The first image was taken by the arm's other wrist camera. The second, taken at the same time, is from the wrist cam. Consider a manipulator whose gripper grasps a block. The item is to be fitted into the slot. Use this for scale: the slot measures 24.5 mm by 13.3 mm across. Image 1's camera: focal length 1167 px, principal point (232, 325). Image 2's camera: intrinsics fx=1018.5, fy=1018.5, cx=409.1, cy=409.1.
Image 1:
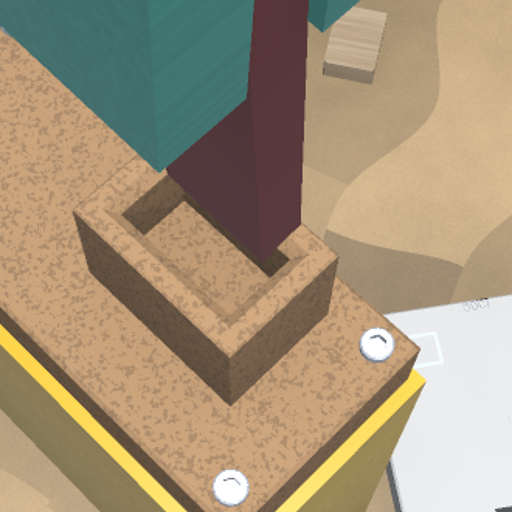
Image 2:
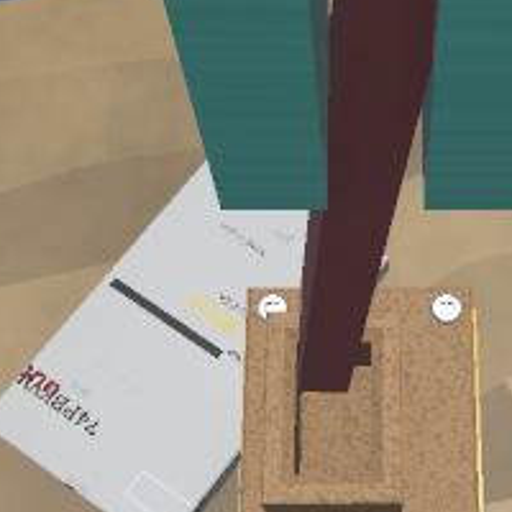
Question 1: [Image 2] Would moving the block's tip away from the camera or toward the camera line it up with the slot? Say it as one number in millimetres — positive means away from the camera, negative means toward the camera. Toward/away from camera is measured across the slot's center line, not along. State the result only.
-5.7
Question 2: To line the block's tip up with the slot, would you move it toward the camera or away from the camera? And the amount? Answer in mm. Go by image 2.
toward, 5.7 mm
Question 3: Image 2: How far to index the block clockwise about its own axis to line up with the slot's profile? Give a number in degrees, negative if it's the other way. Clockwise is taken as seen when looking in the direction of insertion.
0
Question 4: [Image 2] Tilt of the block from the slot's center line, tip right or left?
left
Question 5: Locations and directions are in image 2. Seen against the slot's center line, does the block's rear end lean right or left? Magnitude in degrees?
right, 7 degrees
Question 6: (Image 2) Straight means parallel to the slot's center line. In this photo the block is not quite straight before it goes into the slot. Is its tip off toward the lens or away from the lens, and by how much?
Toward the lens, 3°
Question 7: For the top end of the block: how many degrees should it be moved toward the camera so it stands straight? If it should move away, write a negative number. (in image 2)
+3°
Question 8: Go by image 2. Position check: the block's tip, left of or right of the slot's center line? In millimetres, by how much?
0.0 mm
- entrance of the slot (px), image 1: (204, 231)
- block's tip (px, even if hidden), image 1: (233, 200)
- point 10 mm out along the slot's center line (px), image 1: (202, 200)
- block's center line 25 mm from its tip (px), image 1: (224, 127)
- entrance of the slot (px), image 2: (333, 403)
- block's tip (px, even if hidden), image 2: (323, 338)
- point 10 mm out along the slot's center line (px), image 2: (330, 385)
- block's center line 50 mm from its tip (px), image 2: (356, 153)
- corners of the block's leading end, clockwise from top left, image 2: (303, 286), (345, 289), (345, 391), (301, 390)
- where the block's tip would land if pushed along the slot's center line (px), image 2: (328, 373)
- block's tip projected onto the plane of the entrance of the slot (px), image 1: (233, 250)
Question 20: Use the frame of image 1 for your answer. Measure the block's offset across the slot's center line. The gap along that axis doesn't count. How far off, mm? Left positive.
-4.4 mm
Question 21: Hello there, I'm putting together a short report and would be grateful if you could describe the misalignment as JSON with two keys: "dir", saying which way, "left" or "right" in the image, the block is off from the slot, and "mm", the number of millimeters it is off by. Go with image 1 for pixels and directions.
{"dir": "right", "mm": 4.4}
